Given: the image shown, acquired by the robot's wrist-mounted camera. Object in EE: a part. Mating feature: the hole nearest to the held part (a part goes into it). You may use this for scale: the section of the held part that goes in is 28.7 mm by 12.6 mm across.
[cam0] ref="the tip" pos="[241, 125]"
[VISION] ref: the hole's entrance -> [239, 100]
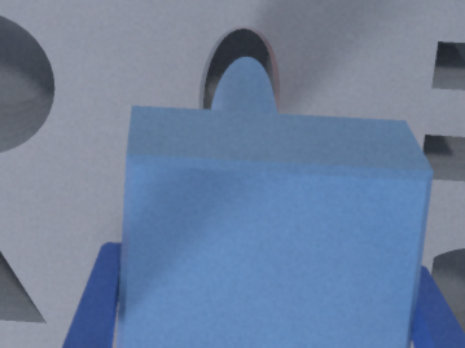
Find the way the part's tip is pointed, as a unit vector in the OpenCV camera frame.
[0.00, -0.24, 0.97]
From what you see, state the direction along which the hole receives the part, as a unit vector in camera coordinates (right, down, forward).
[0.03, -0.31, 0.95]
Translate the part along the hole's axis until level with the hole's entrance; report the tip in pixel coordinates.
[239, 100]
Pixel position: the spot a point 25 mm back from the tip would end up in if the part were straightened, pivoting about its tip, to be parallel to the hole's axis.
[245, 193]
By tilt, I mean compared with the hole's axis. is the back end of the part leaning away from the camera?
no
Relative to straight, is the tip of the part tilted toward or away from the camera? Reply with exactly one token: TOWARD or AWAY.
AWAY
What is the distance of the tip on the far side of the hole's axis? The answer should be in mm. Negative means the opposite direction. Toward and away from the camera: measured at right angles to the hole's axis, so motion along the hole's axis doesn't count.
0.0
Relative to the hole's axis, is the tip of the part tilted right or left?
left
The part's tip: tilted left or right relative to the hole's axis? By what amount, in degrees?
2.0 deg left
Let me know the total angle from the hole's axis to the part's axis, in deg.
4.5
